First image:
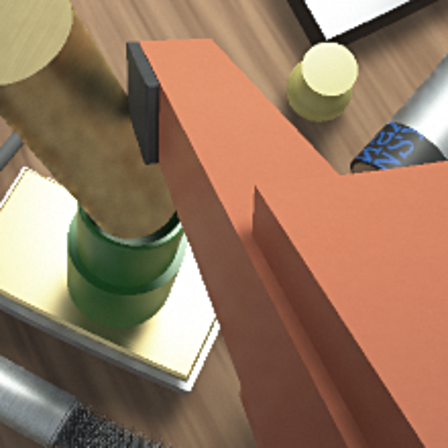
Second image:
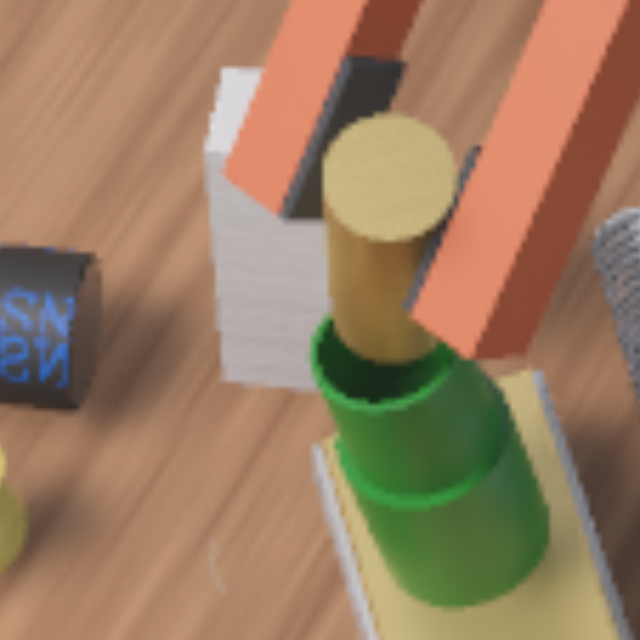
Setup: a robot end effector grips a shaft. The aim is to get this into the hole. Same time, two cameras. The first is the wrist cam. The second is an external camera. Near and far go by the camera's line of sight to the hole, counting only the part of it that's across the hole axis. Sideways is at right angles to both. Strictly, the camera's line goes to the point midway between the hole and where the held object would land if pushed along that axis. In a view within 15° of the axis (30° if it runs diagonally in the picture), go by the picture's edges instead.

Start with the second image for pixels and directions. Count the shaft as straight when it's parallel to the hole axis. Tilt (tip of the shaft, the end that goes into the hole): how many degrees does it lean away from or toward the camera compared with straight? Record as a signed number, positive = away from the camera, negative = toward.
21°
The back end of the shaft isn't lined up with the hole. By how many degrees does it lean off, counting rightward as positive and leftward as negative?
+6°
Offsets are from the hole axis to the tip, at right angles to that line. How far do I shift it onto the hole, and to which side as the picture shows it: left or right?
3.0 mm to the left
